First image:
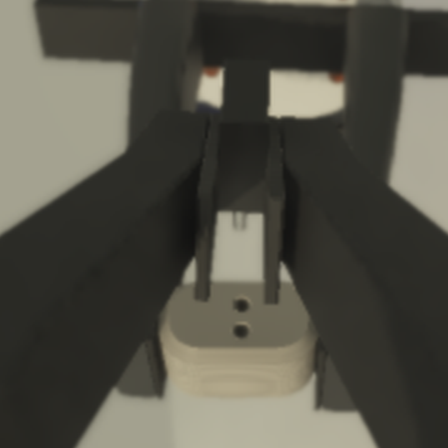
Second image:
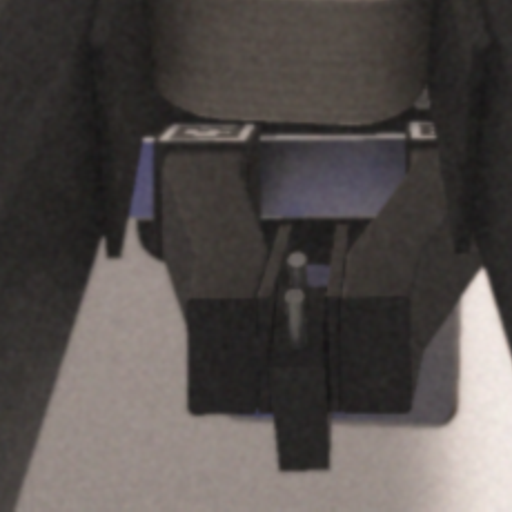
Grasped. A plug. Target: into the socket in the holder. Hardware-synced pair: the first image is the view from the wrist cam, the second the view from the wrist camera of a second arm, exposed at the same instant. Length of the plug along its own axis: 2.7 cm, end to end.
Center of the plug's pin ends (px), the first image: [240, 212]
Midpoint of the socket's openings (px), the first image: [241, 317]
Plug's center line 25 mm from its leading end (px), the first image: [245, 98]
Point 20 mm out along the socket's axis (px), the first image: [238, 251]
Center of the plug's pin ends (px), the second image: [295, 277]
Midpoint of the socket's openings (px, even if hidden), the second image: [296, 78]
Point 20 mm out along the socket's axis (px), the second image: [295, 221]
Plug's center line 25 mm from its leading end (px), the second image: [306, 421]
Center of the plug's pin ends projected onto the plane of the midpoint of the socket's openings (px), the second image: [296, 107]
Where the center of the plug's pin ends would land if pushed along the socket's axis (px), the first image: [243, 294]
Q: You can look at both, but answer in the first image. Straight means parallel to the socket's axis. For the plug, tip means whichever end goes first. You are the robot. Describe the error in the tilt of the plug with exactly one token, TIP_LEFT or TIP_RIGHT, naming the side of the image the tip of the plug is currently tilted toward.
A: TIP_LEFT
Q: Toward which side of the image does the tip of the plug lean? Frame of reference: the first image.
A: Left
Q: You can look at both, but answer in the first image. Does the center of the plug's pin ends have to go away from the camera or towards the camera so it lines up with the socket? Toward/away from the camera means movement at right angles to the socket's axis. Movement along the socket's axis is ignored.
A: Towards
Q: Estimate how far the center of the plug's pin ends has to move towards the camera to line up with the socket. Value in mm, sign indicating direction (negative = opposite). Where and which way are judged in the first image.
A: 4.4
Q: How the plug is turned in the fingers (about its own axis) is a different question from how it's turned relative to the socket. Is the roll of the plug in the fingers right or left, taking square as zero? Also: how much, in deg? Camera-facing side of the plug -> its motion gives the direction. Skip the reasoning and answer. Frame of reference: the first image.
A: 0.0°
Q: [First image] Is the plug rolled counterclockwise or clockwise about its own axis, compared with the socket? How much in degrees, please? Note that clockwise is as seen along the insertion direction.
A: Clockwise, 1.7°
